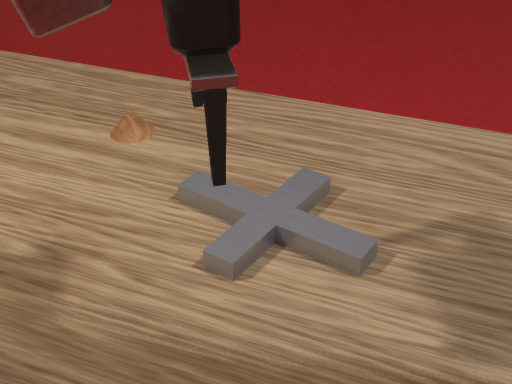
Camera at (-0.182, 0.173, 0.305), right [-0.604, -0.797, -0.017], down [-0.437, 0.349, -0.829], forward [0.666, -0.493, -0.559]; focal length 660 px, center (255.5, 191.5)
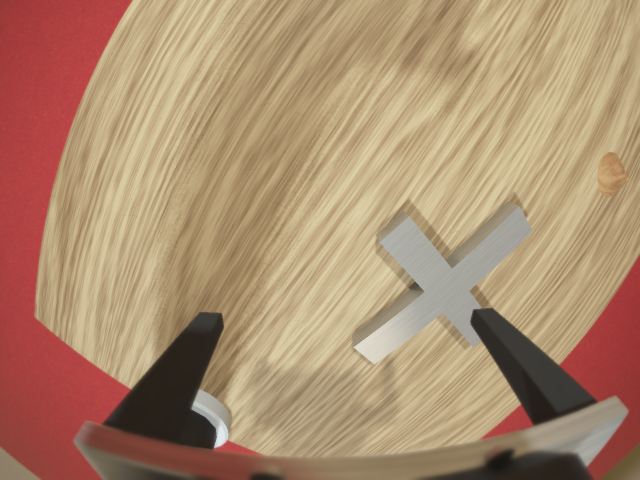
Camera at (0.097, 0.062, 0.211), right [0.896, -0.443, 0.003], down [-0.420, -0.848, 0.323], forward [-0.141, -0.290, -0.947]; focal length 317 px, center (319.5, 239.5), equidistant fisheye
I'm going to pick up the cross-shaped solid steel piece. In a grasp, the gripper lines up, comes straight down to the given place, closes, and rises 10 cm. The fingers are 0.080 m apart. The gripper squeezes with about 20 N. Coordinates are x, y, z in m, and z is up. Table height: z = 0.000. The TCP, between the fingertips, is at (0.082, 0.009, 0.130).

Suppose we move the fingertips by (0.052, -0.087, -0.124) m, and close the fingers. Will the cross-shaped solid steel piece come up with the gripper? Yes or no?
Yes
